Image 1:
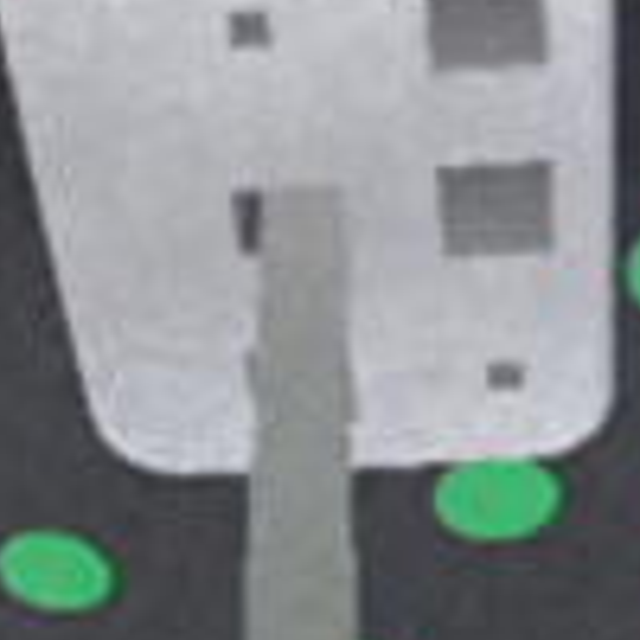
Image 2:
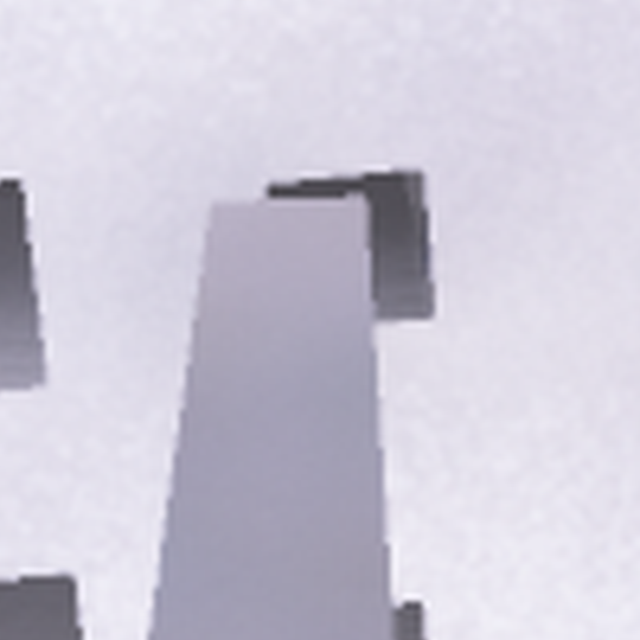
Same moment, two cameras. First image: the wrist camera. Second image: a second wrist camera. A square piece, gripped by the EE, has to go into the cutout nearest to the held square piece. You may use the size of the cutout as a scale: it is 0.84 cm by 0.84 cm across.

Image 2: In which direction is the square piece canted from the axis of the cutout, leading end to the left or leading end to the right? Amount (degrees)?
right, 2 degrees
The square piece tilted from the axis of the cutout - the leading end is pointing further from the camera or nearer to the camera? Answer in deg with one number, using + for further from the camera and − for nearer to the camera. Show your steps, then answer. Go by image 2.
Leading end at (291, 273)
30 mm back along its center line: (285, 460)
If it were straight, that would be at (311, 495)
The difference has a component of 37.6 px nearer to the camera
At about 21.56 px/mm, that's 37.6 / 21.56 = 1.7 mm
Its back end leans asin(1.7 / 30) = 3° that way, so its leading end points further from the camera
=> +3
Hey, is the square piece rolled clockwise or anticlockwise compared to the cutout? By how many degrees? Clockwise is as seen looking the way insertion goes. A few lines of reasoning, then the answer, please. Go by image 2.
Across its leading end, its midline runs from (214, 276) to (368, 271)
Matched to the cutout, that would run from (214, 280) to (368, 266)
So it's rolled about 3° clockwise
=> clockwise, 3 degrees
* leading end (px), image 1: (305, 218)
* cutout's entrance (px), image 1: (275, 222)
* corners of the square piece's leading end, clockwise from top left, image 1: (263, 187), (344, 185), (347, 247), (268, 249)
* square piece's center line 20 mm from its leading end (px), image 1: (303, 357)
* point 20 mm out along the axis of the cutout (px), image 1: (261, 352)
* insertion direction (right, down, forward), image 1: [-0.09, -0.52, 0.85]
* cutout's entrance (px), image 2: (351, 251)
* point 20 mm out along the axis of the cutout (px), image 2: (371, 386)
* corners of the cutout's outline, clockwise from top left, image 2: (264, 184), (423, 167), (436, 318), (280, 333)
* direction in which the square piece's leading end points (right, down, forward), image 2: [0.04, -0.26, 0.96]
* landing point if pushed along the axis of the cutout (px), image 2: (290, 270)
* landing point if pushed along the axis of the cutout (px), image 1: (306, 215)
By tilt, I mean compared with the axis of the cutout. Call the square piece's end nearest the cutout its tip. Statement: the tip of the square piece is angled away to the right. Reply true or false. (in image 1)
false
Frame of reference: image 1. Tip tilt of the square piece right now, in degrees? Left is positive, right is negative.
+2°
